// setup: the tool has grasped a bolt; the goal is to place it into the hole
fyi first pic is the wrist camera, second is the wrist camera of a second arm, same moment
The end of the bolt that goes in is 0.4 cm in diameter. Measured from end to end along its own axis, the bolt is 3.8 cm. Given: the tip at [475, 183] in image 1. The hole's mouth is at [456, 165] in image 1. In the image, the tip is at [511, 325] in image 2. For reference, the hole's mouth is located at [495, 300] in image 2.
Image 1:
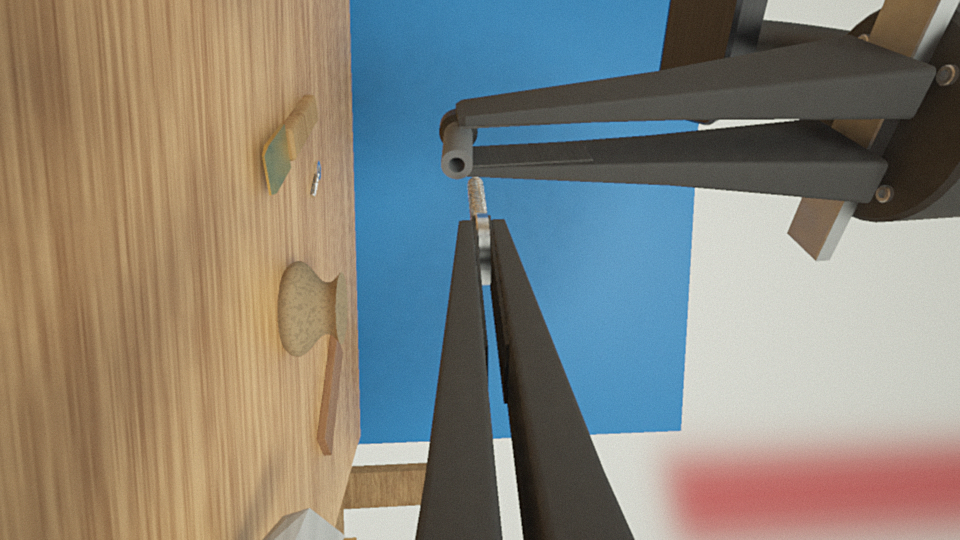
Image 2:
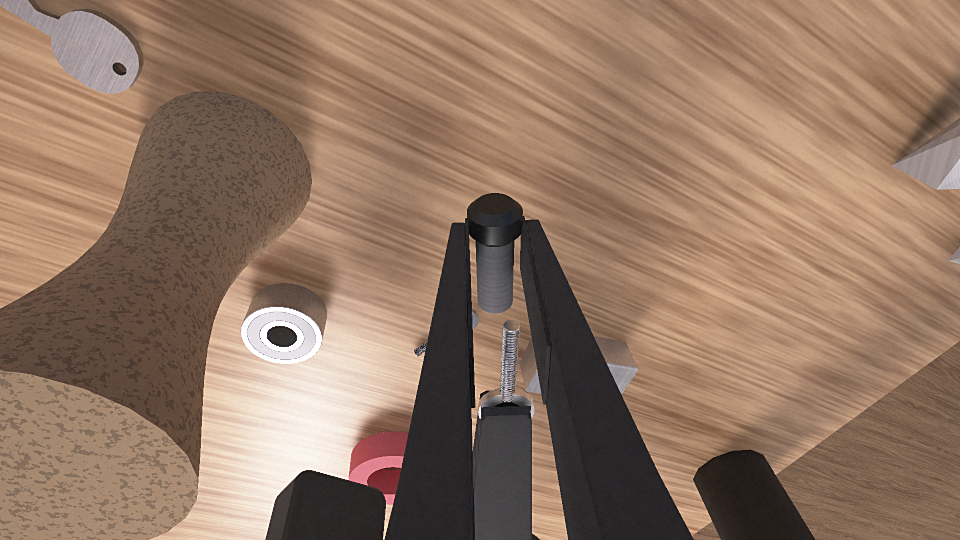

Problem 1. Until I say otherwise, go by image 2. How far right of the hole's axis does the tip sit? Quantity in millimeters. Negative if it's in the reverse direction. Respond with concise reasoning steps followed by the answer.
Tip at [511, 325], hole at [495, 300]
Gap along the axis ≈ 3.4 mm
Pushed straight in, it lands at [511, 314]
Its miss has a component of 16.9 px right
Scale that way ≈ 4.44 px/mm
Offset = 16.9 / 4.44 = 3.8 mm
Answer: 3.8
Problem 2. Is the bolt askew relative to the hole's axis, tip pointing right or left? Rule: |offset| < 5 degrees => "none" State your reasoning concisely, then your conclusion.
Tip at [511, 325]
20 mm back along its center line: [507, 382]
If it were straight, that would be at [510, 380]
The difference has a component of 2.4 px left
At about 3.99 px/mm, that's 2.4 / 3.99 = 0.6 mm
Its back end leans asin(0.6 / 20) = 2° that way, so its tip points right
Answer: none
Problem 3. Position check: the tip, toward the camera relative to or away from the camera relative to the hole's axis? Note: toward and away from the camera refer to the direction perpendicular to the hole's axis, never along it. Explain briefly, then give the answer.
Image 2: tip at [511, 325], hole at [495, 300]
Image 1: tip at [475, 183], hole at [456, 165]
Let g be the gap along the axis, d the offset away from image 2's camera, and s the offset to the right in image 2
s ≈ 3.8 mm
In image 2 it looks 5.5 mm out along the axis: 0.72 g - 0.7 d + 0.02 s = 5.5
In image 1 it looks 4.8 mm across the axis (right is positive): -0.99 d + 0.16 s = 4.8
Solving: g = 3.4 mm, d = -4.2 mm
Answer: toward
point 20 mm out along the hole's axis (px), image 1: [454, 205]
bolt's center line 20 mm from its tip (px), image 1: [479, 223]
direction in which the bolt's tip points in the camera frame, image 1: [-0.06, -0.58, 0.81]
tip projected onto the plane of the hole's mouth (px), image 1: [475, 177]
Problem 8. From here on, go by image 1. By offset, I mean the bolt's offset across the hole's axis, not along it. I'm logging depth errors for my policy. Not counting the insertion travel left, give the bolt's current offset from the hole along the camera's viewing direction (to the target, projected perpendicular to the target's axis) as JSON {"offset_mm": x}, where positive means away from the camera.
{"offset_mm": 3.3}
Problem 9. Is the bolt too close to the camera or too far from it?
Too far
